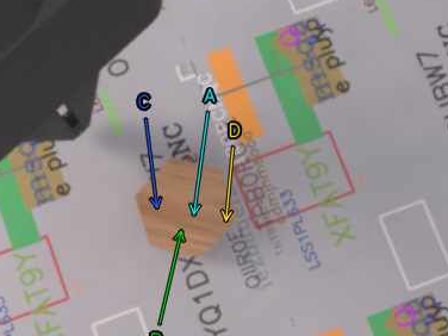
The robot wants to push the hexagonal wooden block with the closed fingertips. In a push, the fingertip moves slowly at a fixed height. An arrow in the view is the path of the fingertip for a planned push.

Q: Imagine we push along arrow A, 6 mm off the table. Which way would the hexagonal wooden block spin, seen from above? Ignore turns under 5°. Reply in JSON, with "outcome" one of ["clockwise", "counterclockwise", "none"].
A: {"outcome": "clockwise"}
